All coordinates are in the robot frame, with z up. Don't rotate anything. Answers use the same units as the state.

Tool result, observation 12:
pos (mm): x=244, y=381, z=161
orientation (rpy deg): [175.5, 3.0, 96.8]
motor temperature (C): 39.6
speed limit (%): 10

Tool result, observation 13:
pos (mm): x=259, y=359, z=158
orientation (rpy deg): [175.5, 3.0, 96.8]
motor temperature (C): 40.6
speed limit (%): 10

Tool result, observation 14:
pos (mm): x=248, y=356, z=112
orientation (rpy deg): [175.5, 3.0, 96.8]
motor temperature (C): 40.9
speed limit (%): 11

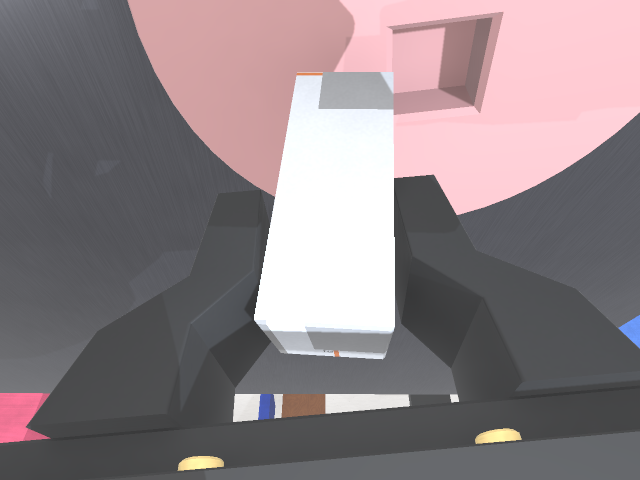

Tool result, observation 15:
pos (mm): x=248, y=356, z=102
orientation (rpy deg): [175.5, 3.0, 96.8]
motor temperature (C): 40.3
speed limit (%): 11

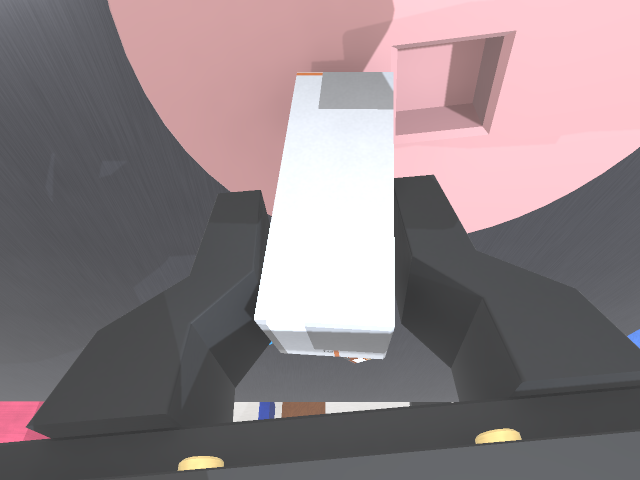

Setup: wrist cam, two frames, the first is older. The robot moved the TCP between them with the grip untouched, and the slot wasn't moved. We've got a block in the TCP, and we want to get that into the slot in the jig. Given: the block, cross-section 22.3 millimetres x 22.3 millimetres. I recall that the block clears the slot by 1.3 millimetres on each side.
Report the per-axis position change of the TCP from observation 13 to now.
x=-11, y=-3, z=-56
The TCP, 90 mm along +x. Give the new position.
x=338, y=356, z=102
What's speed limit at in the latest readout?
11%
